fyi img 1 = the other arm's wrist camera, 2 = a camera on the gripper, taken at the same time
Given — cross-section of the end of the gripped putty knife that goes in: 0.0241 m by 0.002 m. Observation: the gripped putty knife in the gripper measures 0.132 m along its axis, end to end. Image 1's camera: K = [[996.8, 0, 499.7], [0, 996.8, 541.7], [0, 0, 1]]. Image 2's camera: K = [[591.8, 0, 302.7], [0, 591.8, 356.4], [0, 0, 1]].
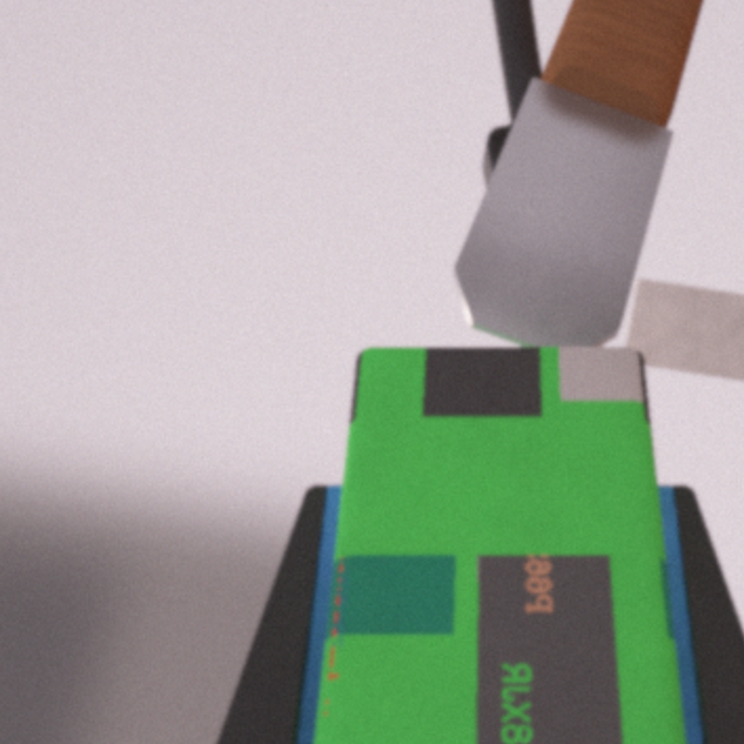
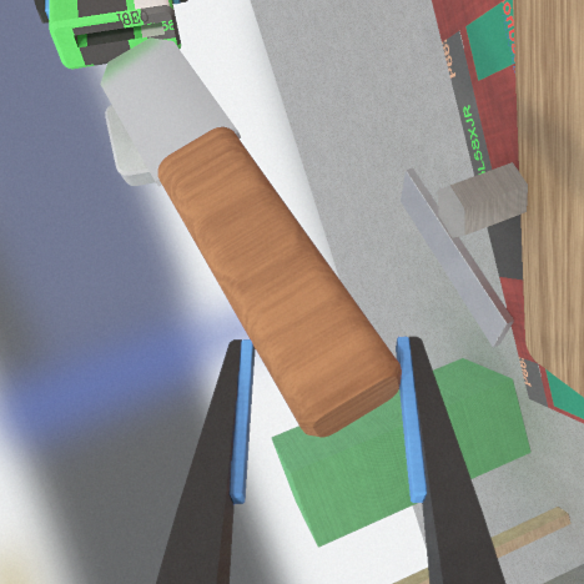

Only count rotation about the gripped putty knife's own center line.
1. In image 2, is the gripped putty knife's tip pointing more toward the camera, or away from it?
Away
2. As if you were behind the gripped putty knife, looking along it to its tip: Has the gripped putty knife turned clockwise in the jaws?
No
